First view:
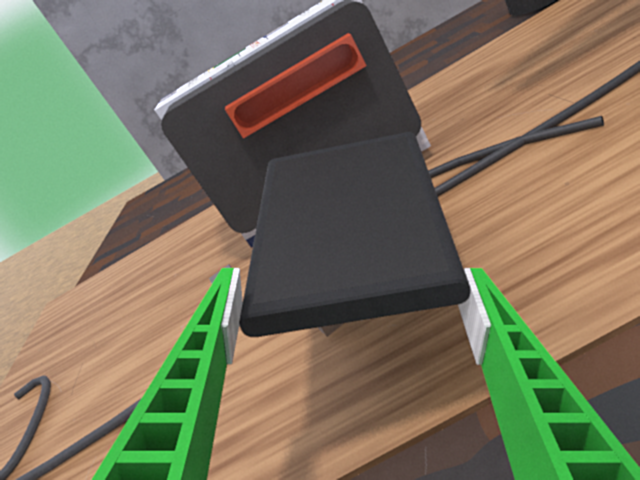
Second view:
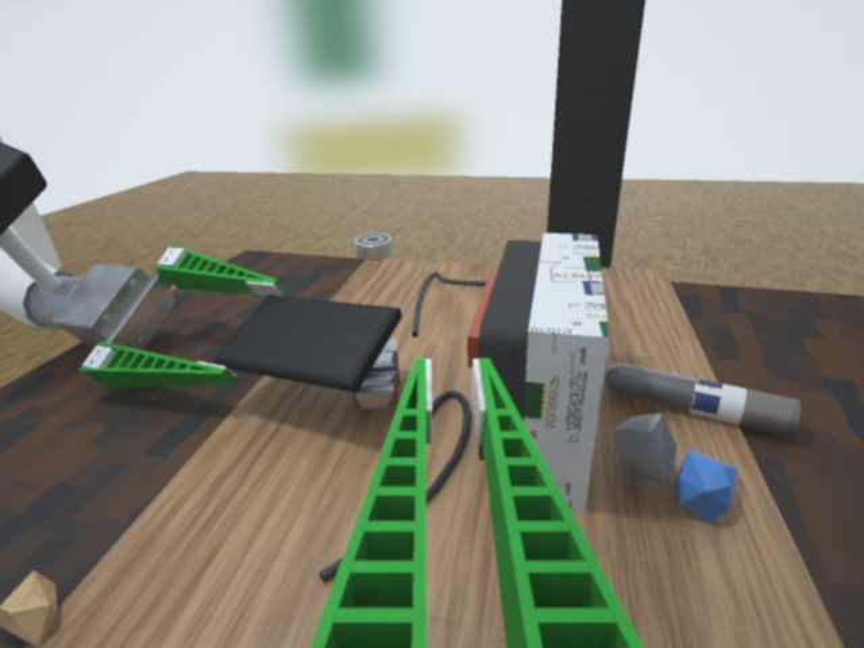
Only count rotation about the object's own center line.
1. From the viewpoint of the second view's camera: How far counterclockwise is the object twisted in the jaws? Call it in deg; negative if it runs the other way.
-12
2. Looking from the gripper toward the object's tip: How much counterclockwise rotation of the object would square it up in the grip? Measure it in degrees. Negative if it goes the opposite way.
-12
